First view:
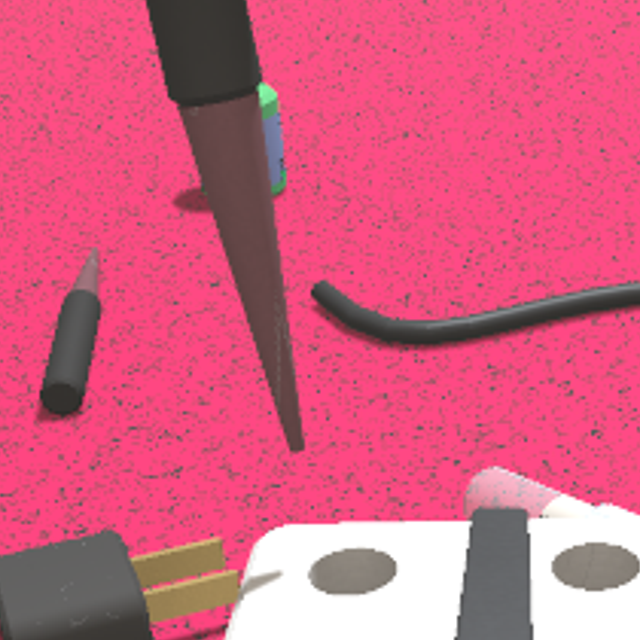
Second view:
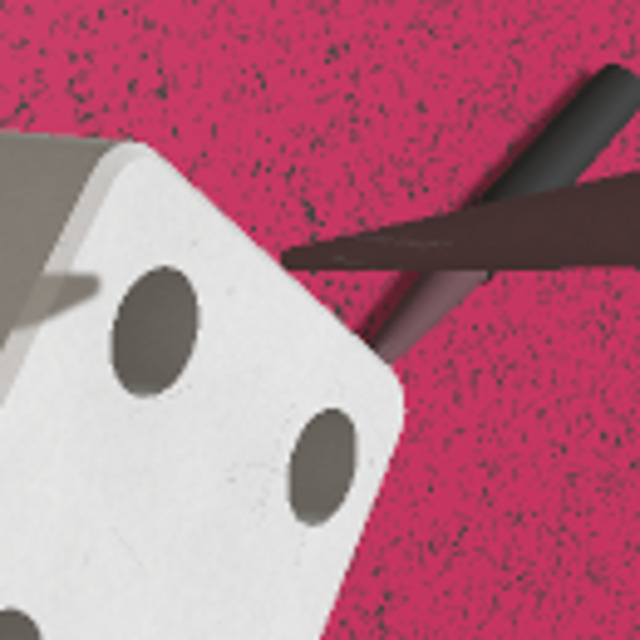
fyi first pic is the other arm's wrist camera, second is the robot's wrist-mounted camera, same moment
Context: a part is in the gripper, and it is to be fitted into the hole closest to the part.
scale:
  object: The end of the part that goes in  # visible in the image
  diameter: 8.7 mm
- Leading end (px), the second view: (287, 259)
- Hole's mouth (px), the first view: (352, 571)
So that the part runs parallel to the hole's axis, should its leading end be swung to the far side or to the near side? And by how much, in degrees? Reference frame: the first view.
Far side, 9 deg
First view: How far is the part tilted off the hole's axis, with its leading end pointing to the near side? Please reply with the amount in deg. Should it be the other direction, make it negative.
9
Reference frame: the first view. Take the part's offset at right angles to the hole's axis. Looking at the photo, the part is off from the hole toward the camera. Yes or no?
No
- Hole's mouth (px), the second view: (155, 331)
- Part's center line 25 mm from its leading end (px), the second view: (570, 227)
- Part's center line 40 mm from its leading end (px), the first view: (218, 99)
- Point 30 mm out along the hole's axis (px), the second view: (488, 370)
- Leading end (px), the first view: (297, 450)
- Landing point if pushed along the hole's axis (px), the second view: (143, 244)
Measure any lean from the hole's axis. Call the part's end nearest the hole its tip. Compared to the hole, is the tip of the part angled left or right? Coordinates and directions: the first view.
Right.
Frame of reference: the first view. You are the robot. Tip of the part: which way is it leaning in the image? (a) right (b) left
a
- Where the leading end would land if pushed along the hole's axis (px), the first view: (309, 550)
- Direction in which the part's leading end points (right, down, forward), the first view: [0.16, 0.93, 0.33]
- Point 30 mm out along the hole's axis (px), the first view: (328, 332)
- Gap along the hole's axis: 13.3 mm
